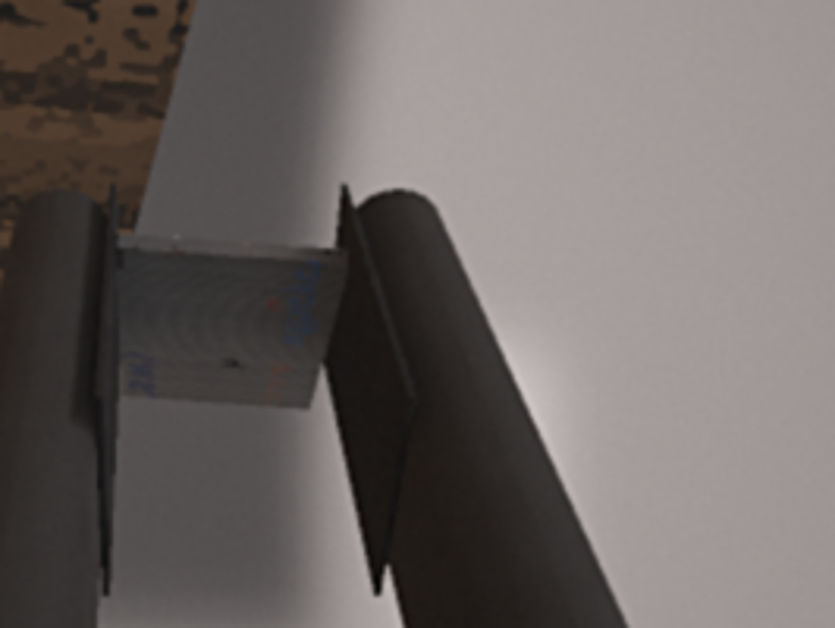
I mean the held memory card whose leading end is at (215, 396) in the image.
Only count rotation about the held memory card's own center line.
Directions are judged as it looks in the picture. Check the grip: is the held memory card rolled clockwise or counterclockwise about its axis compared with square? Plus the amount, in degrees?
Clockwise, 5 degrees
